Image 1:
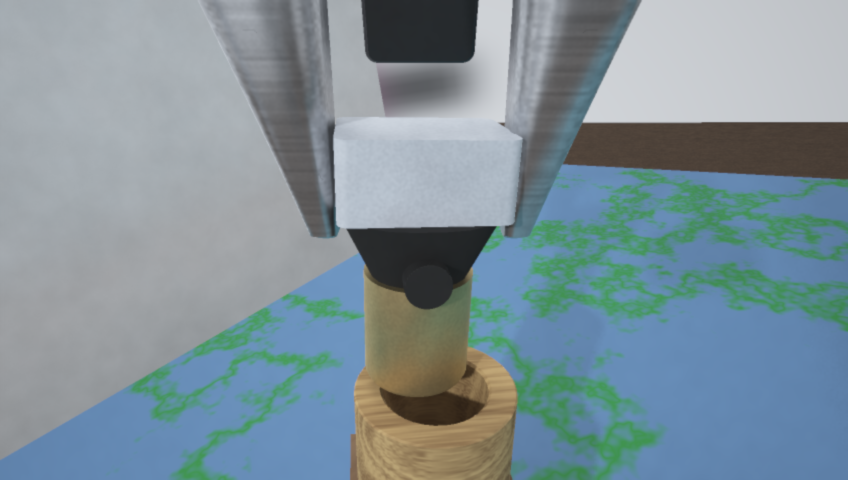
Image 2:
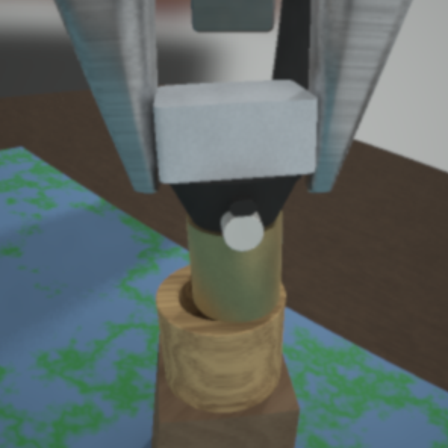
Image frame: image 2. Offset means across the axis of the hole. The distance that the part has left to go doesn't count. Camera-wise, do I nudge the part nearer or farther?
farther
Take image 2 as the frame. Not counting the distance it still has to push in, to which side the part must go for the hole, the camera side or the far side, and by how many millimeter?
To the far side, 5 mm.
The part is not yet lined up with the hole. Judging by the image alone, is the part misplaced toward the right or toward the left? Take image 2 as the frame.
Toward the right
